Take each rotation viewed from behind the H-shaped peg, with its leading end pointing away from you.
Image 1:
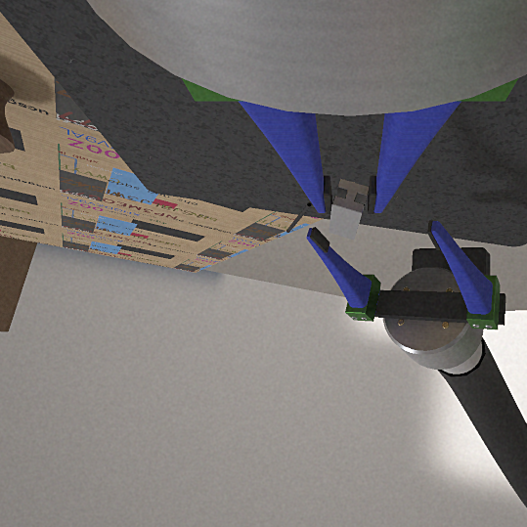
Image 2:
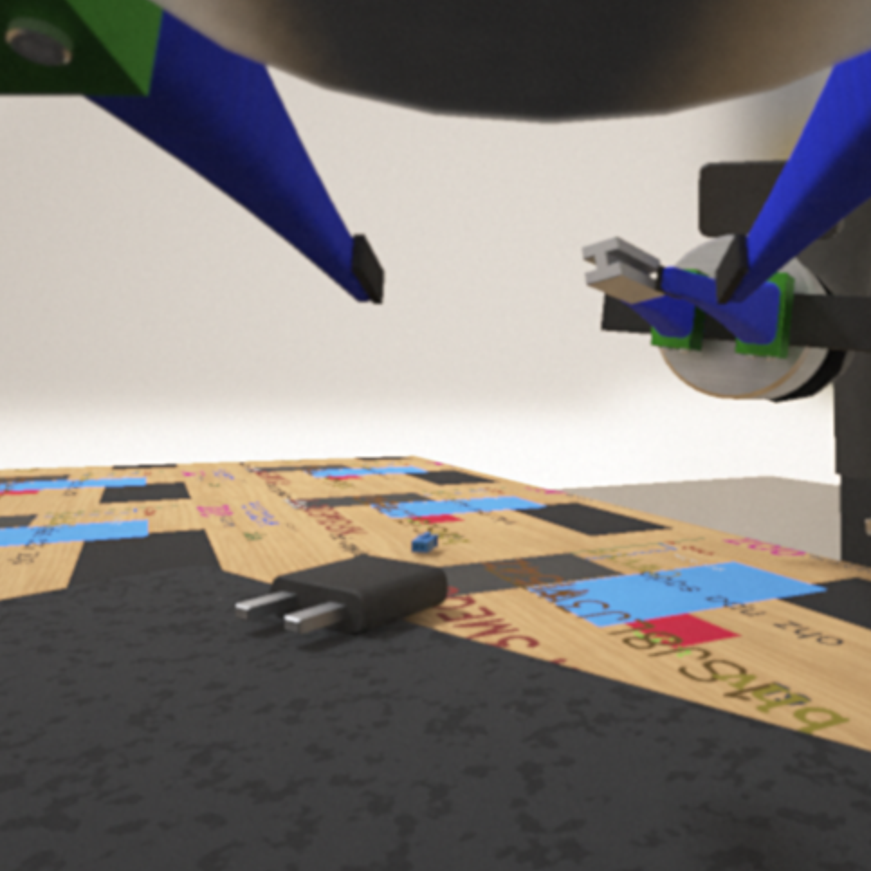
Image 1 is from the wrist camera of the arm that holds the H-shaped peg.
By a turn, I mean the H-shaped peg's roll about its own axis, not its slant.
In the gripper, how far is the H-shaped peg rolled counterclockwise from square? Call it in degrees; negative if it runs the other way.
-16
